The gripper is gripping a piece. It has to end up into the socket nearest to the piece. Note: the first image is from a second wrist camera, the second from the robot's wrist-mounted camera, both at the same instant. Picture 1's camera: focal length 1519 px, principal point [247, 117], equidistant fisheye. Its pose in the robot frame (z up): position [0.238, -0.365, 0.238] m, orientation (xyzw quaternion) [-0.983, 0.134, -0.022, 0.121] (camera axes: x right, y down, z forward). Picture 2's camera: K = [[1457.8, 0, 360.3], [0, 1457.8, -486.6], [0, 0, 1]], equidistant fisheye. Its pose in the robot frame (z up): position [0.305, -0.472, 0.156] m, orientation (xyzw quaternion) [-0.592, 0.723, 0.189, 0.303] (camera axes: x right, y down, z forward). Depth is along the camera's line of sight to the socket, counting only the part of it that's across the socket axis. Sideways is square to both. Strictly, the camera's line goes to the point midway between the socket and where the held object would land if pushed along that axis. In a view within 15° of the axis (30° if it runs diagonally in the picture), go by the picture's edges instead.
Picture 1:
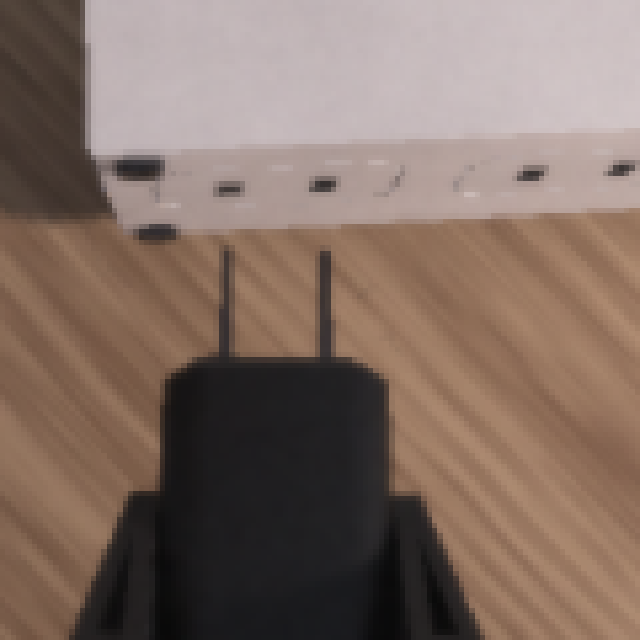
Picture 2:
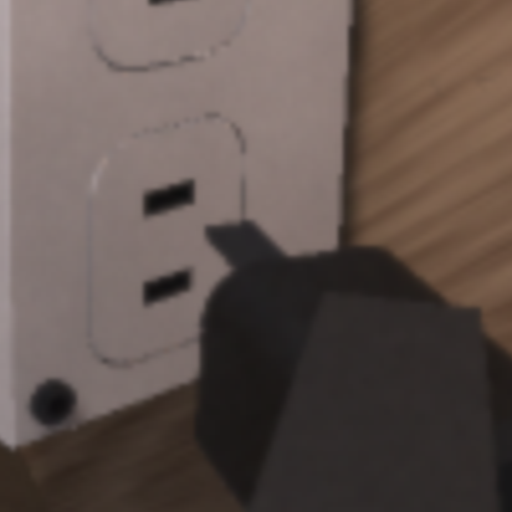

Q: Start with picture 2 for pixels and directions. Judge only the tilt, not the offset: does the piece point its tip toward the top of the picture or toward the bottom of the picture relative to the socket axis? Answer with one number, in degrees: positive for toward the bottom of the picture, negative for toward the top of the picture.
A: -14

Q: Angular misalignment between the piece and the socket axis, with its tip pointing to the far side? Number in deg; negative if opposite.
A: 15
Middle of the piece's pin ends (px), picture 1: [275, 259]
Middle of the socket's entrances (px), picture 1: [276, 187]
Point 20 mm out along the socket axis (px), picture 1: [284, 337]
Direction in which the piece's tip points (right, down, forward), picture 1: [0.01, -0.83, 0.56]
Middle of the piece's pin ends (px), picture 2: [224, 271]
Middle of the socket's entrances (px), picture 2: [169, 242]
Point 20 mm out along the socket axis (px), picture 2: [283, 297]
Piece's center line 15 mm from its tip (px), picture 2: [276, 330]
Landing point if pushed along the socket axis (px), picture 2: [172, 246]
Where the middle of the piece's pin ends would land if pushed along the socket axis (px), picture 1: [271, 188]

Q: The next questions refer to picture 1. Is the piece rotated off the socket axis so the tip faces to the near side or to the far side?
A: Far side

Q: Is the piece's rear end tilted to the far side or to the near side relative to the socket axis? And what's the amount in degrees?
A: Near side, 20°

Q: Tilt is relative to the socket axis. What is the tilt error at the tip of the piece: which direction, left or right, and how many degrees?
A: Right, 3°

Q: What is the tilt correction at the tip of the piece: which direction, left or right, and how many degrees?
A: Left, 3°
